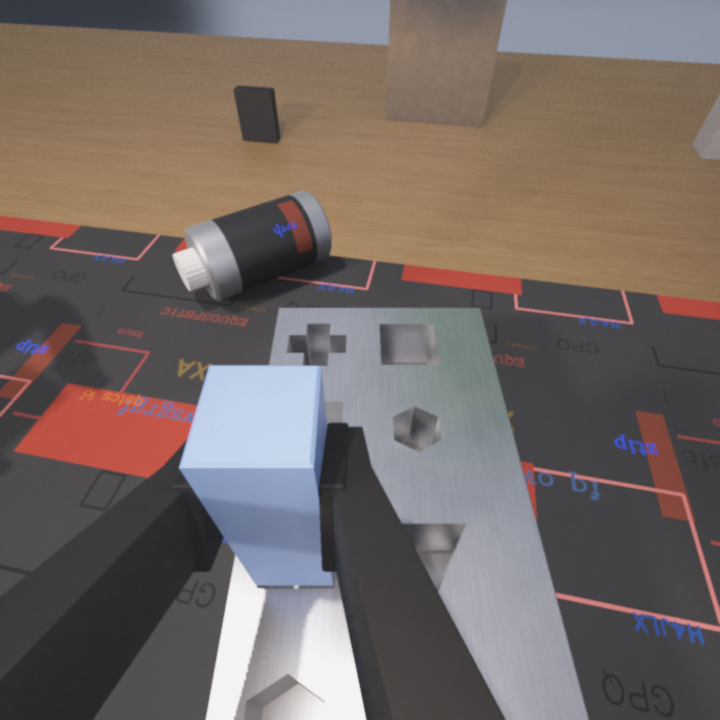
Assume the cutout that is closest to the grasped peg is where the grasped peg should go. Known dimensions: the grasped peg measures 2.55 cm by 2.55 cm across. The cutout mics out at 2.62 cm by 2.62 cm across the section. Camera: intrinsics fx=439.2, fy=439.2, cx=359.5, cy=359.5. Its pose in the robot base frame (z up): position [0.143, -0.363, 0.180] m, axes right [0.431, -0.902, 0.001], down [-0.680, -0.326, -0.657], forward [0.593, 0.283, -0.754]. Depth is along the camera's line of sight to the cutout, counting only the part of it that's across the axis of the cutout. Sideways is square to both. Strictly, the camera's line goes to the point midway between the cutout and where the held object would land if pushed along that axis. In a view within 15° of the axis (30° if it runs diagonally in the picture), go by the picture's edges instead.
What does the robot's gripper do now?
It's lined up and straight, so slide it straight in.

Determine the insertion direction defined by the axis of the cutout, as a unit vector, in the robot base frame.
[0.00, 0.00, -1.00]

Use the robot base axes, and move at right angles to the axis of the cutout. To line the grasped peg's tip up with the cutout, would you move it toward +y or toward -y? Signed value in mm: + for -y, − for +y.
0

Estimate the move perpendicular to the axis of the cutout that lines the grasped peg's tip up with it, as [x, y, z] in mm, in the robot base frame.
[0.3, 0.1, 0.0]

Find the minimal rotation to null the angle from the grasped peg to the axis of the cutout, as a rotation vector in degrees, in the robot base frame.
[0, 0, 0]

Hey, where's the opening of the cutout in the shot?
(299, 547)

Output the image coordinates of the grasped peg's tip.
(297, 546)

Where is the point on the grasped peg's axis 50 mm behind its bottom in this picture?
(278, 481)

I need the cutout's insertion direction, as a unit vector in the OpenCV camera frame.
[0.00, 0.66, 0.75]

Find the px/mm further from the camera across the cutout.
2.8

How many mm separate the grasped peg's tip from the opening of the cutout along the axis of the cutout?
3 mm

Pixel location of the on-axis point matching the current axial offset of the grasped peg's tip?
(298, 545)

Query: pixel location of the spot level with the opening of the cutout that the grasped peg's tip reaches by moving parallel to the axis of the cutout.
(298, 548)
